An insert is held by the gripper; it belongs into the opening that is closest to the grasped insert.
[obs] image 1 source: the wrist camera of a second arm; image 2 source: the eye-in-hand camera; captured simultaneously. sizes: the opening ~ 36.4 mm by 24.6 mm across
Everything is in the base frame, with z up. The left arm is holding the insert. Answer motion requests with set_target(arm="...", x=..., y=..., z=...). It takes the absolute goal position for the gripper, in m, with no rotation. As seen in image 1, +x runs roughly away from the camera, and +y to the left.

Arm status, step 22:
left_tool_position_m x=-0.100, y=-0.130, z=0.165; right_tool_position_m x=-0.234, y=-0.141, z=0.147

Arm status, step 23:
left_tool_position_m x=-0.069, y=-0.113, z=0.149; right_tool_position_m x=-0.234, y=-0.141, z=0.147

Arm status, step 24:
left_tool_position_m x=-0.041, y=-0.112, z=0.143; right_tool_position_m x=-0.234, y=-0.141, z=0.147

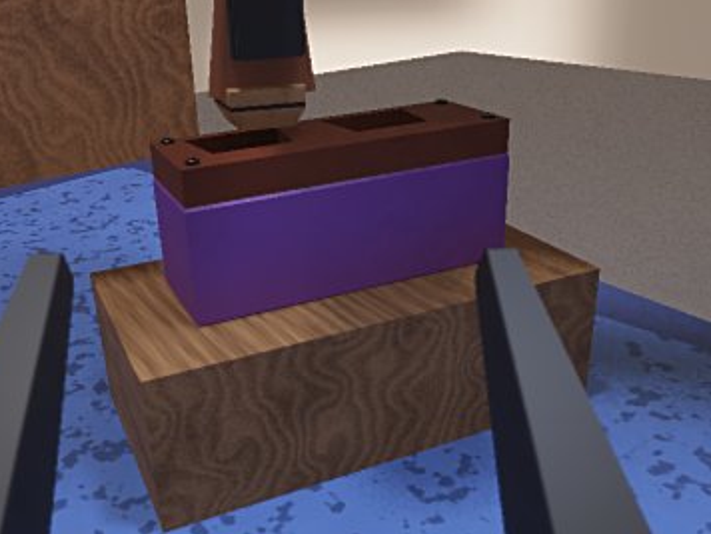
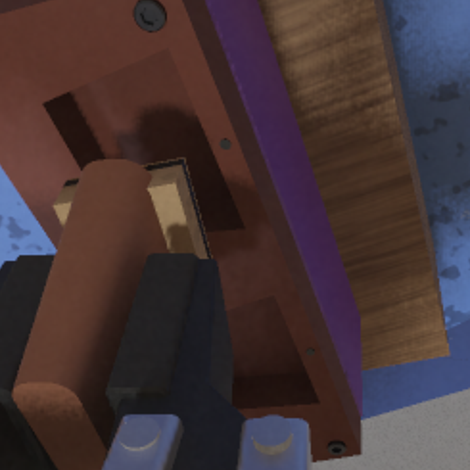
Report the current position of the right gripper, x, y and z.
x=-0.234, y=-0.141, z=0.147

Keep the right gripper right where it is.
set_target(arm="right", x=-0.234, y=-0.141, z=0.147)
